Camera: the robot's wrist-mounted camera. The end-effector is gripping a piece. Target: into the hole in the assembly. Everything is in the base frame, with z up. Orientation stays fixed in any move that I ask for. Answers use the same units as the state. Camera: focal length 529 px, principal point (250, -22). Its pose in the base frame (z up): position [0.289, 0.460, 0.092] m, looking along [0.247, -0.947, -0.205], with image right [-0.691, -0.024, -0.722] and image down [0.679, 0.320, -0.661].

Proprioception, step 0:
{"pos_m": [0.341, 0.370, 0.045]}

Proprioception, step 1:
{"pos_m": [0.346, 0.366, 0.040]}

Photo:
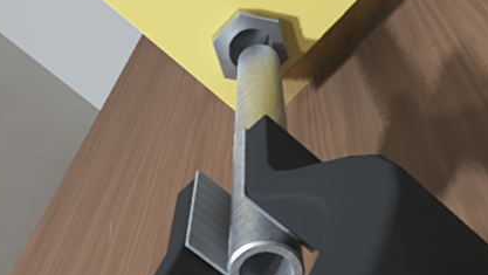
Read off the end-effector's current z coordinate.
0.040
